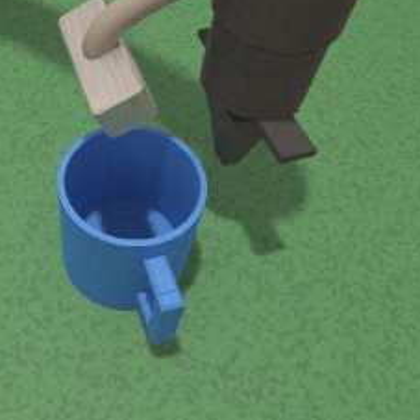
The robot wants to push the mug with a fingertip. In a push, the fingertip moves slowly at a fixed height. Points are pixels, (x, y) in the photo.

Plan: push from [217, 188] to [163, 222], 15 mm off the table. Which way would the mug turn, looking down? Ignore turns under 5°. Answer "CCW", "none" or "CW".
none
